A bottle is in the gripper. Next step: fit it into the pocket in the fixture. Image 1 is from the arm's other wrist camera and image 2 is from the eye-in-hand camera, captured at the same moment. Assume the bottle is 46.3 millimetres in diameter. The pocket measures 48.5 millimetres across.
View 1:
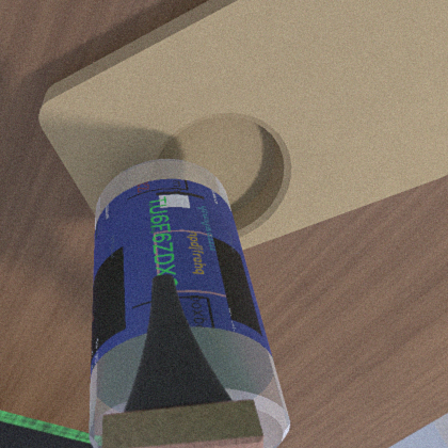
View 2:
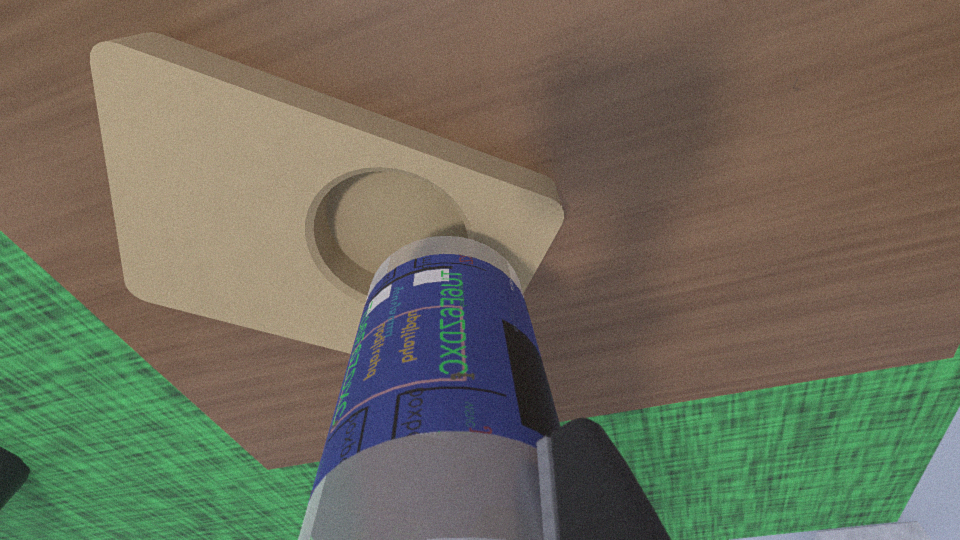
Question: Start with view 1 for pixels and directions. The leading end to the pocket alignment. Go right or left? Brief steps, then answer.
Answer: Leading end at (161,212), pocket at (217,185)
Gap along the axis ≈ 11.4 mm
Pushed straight in, it lands at (158,196)
Its miss has a component of 59.6 px left
Scale that way ≈ 2.77 px/mm
Offset = 59.6 / 2.77 = 21.5 mm
Final answer: Right
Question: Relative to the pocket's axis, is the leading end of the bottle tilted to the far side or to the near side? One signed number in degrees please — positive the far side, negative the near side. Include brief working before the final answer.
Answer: If it were straight, the bottle would be seen about 32° from end-on
It's seen about 40° from end-on
Its rear end leans 40 - 32 = 8° to the far side, so its leading end points to the near side
Final answer: -8
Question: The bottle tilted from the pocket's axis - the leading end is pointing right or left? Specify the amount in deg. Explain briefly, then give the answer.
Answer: Leading end at (161,212)
20 mm back along its center line: (165,252)
If it were straight, that would be at (165,246)
The difference has a component of 1.8 px left
At about 3.13 px/mm, that's 1.8 / 3.13 = 0.6 mm
Its rear end leans asin(0.6 / 20) = 2° that way, so its leading end points right
Final answer: Right, 2°
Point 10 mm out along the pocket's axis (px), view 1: (222,199)
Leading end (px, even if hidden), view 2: (446,301)
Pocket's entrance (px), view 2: (390,247)
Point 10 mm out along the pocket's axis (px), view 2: (384,265)
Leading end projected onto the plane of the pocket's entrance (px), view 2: (449,278)
